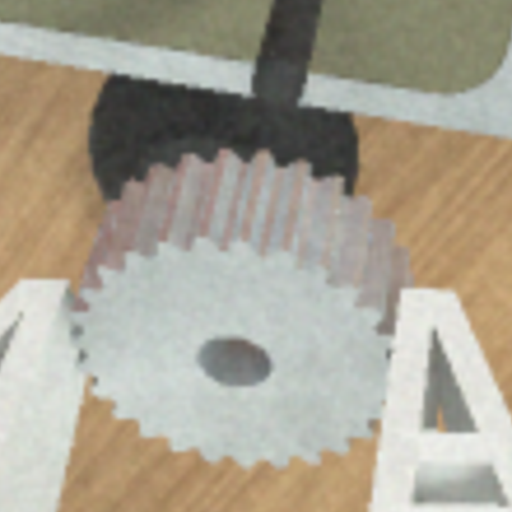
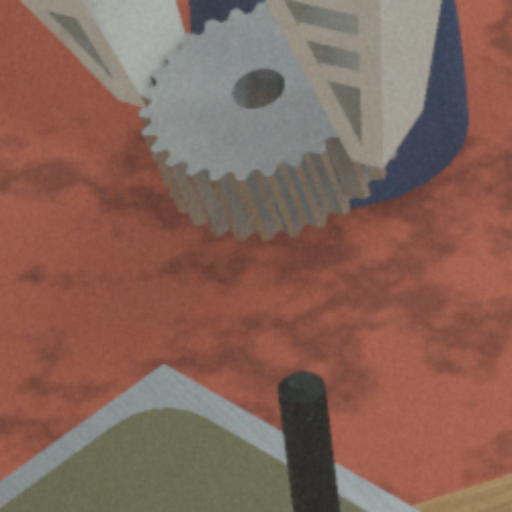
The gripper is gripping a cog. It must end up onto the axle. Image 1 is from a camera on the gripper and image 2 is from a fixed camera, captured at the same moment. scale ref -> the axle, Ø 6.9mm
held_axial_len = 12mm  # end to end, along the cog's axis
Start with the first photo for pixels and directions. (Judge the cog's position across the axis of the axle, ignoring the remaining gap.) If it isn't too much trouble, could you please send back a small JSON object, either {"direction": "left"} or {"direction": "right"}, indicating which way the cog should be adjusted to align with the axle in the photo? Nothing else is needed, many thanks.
{"direction": "left"}
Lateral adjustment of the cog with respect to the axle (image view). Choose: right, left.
Left
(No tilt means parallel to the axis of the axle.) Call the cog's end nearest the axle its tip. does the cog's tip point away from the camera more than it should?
no
